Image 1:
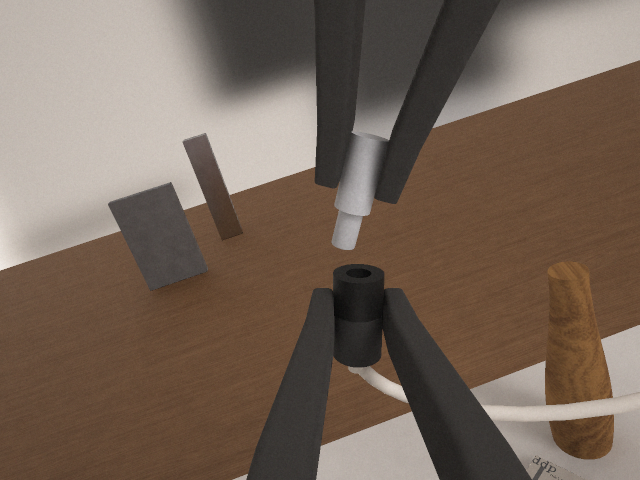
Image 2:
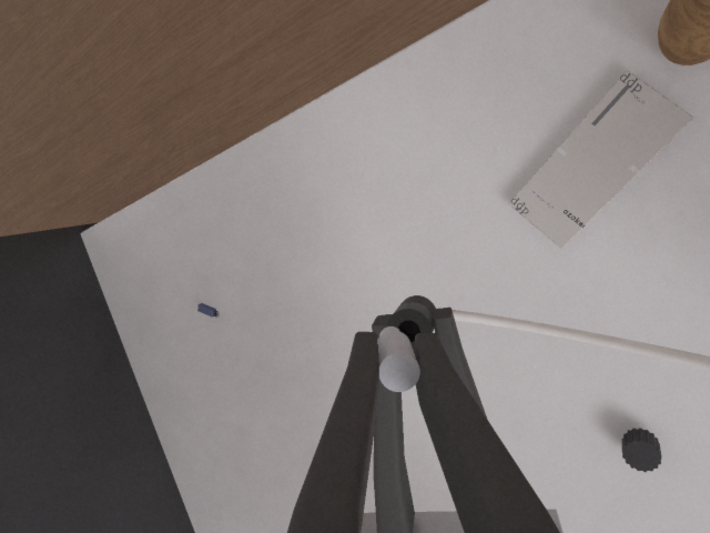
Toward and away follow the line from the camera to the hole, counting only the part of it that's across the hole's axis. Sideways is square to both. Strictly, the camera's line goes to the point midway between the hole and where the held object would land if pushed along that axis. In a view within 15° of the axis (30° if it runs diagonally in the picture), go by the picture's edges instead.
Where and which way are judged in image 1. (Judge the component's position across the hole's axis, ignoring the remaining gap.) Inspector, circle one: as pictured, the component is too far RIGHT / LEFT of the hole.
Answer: Left
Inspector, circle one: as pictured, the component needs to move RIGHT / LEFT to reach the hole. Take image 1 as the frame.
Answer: Right
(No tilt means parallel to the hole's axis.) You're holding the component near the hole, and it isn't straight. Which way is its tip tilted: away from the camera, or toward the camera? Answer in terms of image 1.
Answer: away
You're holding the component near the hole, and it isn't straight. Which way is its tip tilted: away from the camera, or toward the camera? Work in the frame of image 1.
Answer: away
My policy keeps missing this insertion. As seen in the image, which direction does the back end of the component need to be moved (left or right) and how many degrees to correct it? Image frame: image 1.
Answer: Left, 12.7 degrees
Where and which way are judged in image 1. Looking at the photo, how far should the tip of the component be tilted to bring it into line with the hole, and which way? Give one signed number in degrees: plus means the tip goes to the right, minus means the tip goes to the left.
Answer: 12.7°
